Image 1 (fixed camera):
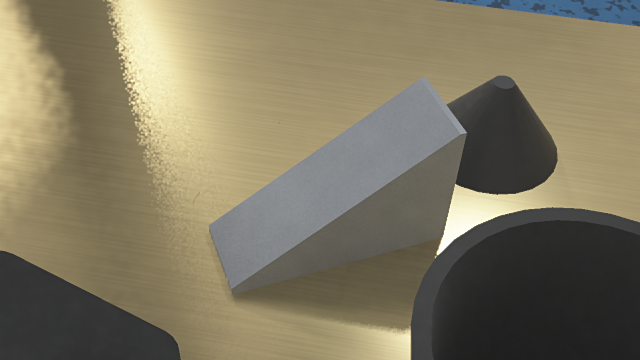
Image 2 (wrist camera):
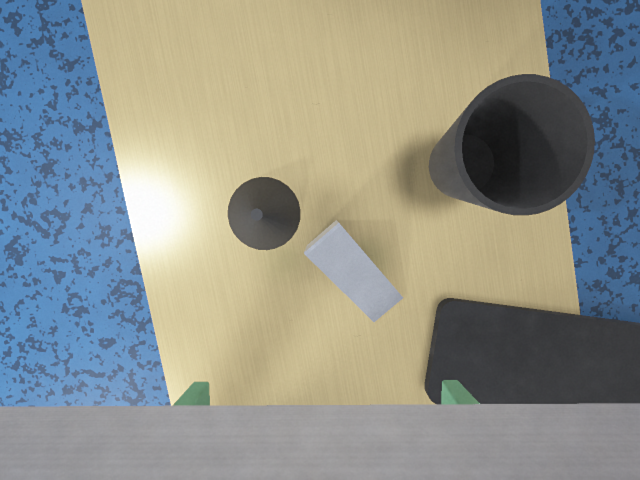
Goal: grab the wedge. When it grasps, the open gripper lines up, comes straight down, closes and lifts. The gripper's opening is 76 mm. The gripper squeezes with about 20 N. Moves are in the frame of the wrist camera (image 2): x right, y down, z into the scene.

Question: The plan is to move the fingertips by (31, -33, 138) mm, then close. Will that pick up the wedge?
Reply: Yes.

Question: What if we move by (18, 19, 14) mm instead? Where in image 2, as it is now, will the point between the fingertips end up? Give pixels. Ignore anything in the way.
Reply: (374, 436)

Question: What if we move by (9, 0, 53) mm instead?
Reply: (344, 353)

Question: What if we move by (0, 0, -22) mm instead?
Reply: (326, 434)

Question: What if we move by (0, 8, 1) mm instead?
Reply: (325, 422)

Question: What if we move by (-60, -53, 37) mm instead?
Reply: (182, 238)

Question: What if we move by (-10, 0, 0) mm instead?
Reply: (295, 399)

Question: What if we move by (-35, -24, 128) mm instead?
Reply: (269, 282)
